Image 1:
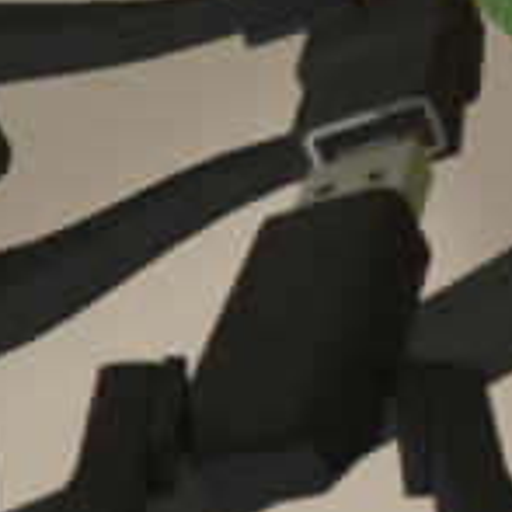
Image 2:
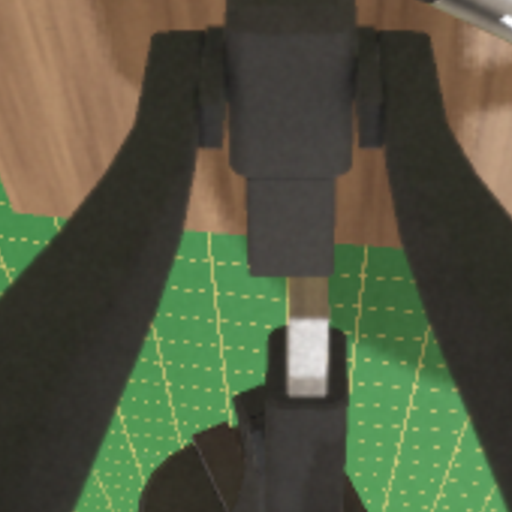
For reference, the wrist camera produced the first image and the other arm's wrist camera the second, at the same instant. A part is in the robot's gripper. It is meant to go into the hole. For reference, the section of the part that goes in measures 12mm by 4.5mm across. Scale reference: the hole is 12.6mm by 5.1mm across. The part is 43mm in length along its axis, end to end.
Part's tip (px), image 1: (371, 171)
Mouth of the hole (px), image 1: (375, 141)
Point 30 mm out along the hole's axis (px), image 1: (342, 301)
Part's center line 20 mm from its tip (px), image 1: (326, 291)
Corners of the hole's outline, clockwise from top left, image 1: (311, 139), (422, 103), (440, 144), (330, 179)
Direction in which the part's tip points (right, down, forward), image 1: [0.24, -0.58, 0.78]
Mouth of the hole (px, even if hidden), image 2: (290, 223)
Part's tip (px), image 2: (309, 285)
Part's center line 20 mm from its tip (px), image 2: (306, 411)
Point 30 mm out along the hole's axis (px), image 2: (290, 403)
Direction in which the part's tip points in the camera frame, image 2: [0.01, -0.91, -0.42]
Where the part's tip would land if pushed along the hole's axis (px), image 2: (309, 213)
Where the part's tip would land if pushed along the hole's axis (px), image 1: (381, 120)

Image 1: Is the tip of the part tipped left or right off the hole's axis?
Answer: Right

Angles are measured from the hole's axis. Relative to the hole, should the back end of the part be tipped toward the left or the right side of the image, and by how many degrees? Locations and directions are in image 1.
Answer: Toward the right side, 5 degrees

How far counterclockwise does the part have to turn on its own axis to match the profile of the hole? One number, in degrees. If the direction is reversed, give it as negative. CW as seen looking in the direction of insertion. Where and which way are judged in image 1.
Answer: -1

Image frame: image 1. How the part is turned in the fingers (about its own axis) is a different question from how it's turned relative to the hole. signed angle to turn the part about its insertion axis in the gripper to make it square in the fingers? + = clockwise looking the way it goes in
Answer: +26°

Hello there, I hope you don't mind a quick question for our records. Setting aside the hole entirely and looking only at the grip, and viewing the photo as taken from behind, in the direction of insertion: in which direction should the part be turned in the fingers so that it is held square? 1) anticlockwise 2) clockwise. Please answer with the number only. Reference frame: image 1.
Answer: 2

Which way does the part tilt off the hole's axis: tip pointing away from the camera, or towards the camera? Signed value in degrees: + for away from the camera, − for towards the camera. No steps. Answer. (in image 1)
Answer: -4

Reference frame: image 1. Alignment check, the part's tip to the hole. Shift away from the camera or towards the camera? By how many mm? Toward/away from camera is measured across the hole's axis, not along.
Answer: 3 mm away

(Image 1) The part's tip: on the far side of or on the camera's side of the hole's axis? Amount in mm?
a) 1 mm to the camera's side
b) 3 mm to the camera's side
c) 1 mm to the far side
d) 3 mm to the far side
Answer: b
